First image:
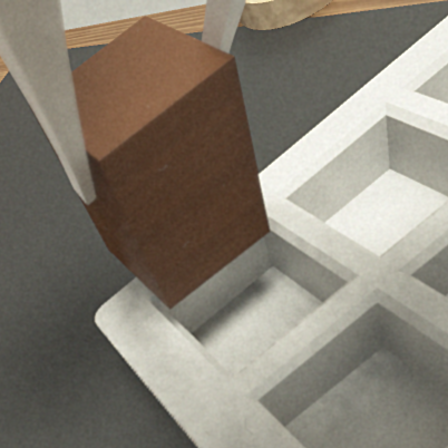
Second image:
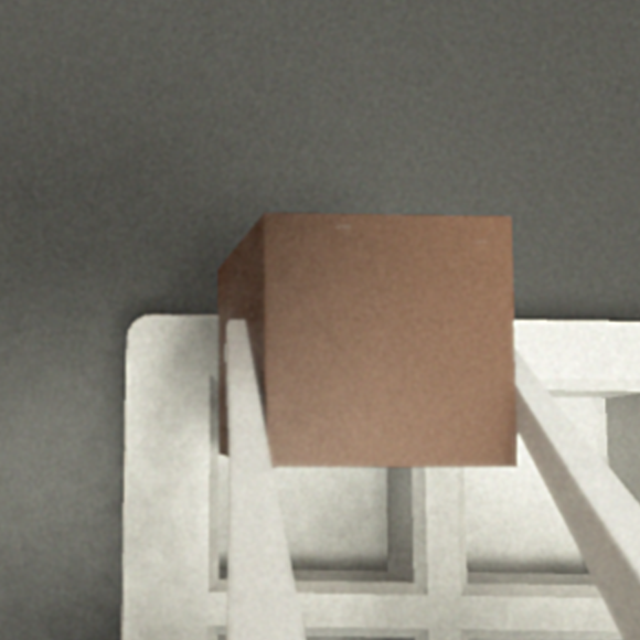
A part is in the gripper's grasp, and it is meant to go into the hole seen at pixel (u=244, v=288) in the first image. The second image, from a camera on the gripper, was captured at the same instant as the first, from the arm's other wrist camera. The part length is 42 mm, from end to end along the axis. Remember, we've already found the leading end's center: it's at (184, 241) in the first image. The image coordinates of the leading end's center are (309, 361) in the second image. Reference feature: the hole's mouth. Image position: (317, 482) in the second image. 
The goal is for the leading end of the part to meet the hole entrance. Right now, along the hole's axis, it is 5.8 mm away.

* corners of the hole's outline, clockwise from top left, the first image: (156, 299), (256, 216), (346, 276), (230, 372)
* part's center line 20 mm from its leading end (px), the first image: (160, 176)
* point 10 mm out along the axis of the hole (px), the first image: (232, 260)
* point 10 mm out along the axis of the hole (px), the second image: (328, 484)
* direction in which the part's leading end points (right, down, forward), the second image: [-0.06, 0.07, 1.00]
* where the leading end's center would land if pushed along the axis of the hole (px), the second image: (304, 365)
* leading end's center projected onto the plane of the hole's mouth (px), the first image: (192, 257)
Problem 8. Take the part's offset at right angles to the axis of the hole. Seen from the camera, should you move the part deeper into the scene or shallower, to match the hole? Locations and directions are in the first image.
Shallower
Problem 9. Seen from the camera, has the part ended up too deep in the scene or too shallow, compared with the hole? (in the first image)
Too deep
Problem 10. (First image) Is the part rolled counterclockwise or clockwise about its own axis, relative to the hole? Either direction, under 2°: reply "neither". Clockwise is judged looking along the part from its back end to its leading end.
neither
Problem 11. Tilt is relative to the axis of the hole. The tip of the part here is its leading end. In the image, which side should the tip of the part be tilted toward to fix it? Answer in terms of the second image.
Right
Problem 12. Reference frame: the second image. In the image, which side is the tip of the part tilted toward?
Left
